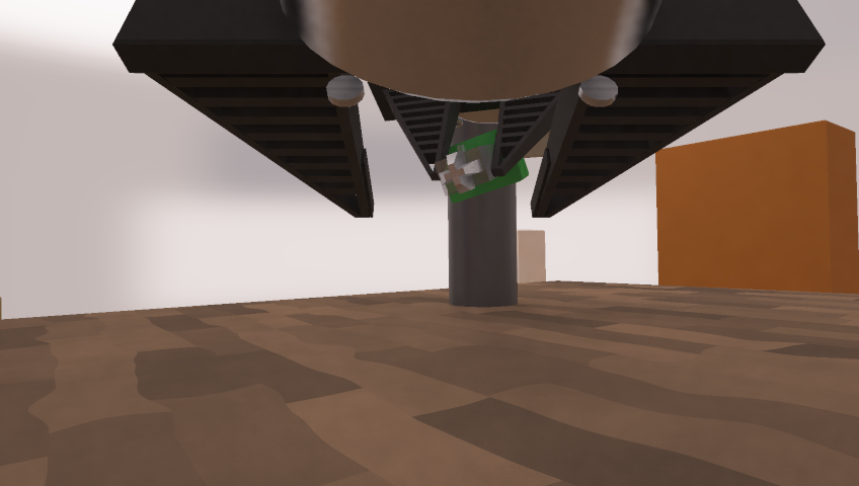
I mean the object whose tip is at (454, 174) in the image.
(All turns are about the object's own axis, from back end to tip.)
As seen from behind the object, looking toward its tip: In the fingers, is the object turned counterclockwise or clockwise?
Clockwise

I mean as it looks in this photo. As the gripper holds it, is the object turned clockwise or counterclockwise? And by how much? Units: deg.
15° counterclockwise

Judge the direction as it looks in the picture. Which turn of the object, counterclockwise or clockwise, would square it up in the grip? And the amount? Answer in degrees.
15° clockwise
